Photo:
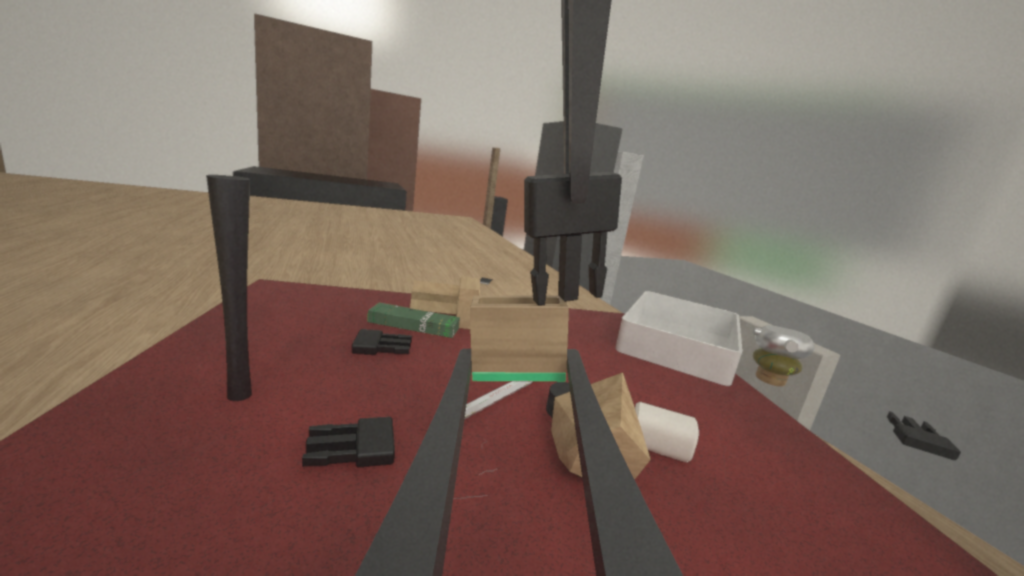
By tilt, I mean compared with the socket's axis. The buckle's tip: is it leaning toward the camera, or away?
away
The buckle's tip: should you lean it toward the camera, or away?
toward
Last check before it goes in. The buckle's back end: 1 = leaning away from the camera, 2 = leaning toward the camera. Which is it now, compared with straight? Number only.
2
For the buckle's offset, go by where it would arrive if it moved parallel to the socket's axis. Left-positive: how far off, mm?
-16.7 mm
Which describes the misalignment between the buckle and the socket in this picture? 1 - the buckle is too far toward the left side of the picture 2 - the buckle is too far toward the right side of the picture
2
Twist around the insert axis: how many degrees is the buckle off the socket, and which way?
17°, counterclockwise
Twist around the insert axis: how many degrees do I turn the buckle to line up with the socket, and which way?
17°, clockwise
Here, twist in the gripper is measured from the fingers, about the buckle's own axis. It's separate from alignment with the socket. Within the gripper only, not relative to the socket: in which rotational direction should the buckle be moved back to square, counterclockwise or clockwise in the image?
Clockwise
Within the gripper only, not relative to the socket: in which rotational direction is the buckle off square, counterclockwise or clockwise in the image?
Counterclockwise
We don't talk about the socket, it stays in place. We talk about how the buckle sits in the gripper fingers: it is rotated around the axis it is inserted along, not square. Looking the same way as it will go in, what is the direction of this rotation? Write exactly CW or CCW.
CCW
